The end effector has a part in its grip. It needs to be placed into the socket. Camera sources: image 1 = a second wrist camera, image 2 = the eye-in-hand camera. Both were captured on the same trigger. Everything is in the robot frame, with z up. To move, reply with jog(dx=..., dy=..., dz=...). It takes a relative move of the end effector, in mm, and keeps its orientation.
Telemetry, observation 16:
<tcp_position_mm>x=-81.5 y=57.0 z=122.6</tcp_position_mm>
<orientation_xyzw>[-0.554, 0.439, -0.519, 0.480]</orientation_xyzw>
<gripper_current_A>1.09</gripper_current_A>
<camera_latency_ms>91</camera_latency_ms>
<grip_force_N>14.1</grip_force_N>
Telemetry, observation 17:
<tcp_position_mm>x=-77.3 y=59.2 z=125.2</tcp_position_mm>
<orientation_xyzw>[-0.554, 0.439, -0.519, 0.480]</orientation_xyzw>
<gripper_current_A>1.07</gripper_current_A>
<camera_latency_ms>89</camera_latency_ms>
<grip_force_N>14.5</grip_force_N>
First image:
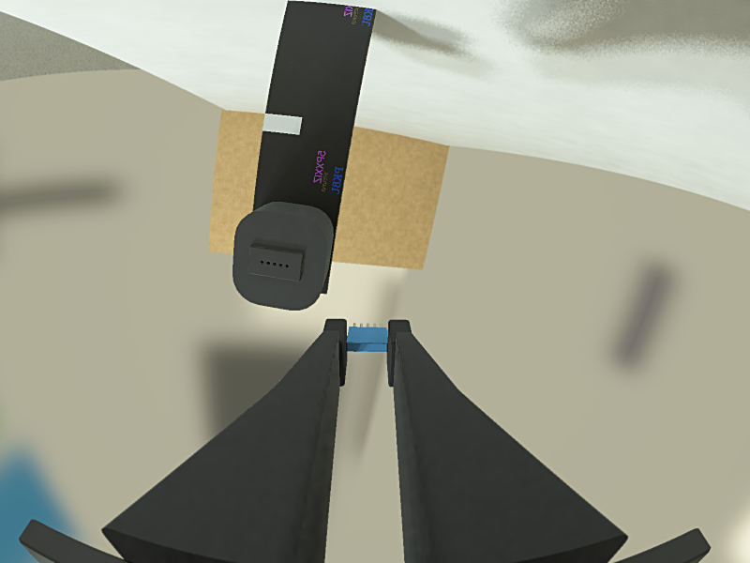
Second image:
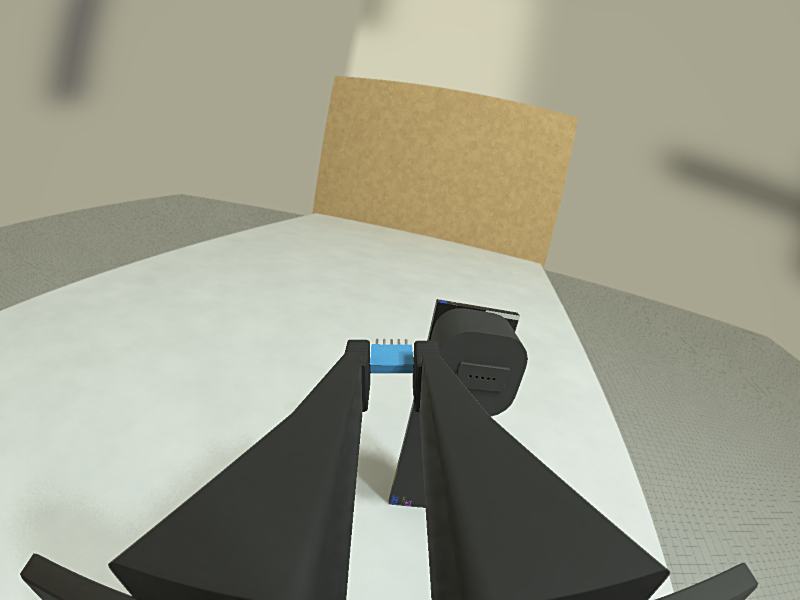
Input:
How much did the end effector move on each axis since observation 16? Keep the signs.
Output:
x=4.2 y=2.2 z=2.6
